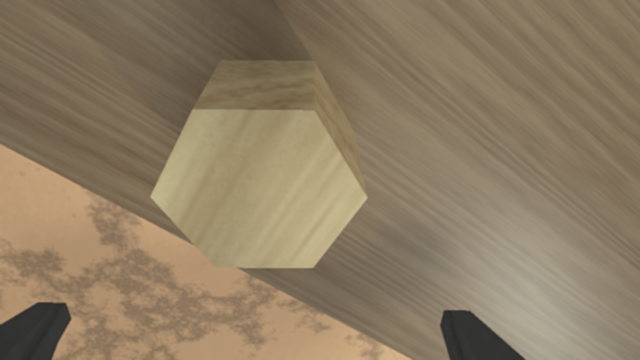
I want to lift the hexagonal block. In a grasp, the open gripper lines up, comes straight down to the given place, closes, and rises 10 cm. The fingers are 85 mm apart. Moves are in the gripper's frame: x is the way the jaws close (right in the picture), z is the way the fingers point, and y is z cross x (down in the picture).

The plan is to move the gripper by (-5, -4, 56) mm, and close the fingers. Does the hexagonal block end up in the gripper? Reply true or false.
true

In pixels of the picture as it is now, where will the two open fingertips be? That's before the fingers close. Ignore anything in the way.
(130, 169) and (389, 176)
